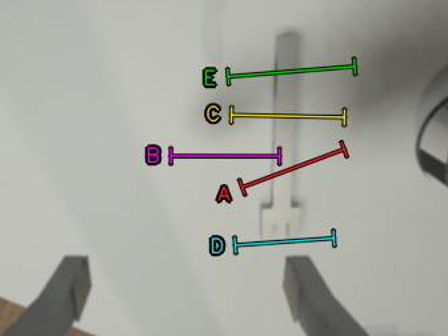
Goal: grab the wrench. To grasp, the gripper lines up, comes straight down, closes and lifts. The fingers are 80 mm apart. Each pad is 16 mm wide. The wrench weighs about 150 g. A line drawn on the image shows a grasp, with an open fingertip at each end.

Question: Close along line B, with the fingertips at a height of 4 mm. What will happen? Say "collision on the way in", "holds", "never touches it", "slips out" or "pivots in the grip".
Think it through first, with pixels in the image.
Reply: Open fingertips: [170, 155] and [279, 156]
Way in: a finger hits the wrench at [281, 167].
Answer: collision on the way in
